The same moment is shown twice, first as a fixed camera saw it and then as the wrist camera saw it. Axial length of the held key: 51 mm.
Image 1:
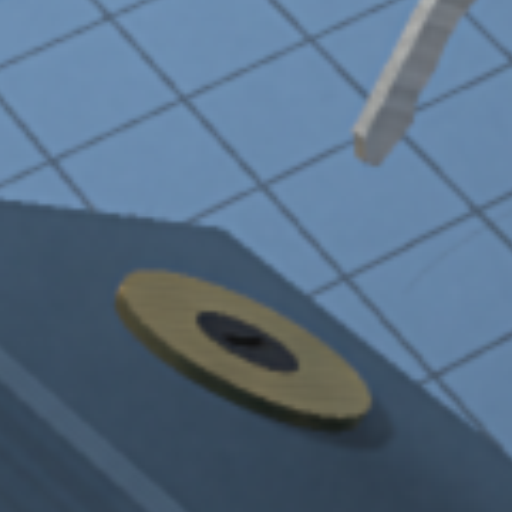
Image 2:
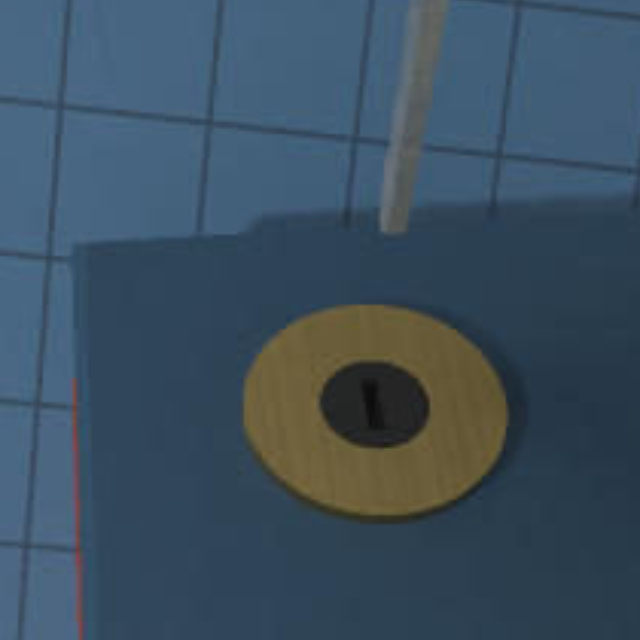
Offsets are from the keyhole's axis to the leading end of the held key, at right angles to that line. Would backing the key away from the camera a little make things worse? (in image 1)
Yes
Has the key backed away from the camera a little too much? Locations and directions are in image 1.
Yes
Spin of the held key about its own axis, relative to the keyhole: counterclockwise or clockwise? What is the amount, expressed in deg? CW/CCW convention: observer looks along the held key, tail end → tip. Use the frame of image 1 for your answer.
clockwise, 3 degrees
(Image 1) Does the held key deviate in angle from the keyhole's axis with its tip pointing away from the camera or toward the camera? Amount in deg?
0 degrees
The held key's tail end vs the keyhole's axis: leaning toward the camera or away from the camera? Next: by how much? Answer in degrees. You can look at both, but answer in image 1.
0 degrees
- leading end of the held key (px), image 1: [366, 161]
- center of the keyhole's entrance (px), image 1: [247, 342]
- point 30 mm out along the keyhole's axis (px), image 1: [364, 116]
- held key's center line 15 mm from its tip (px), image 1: [426, 46]
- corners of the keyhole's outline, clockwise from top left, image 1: [220, 335], [261, 338], [275, 349], [233, 346]
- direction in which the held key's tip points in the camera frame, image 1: [-0.47, 0.83, 0.29]
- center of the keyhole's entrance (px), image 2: [374, 403]
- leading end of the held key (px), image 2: [390, 226]
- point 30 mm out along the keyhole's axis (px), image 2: [407, 221]
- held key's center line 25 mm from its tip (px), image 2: [423, 22]
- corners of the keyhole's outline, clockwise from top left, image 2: [360, 379], [379, 378], [389, 428], [369, 430]
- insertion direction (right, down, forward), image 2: [0.00, 0.53, 0.85]
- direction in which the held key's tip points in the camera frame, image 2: [0.00, 0.53, 0.85]
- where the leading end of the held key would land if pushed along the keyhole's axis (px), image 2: [366, 372]
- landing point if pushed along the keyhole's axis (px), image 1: [272, 342]
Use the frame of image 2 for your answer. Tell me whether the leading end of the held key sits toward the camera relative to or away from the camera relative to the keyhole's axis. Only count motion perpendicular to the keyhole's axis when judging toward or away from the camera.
away
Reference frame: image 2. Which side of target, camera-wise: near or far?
Far.
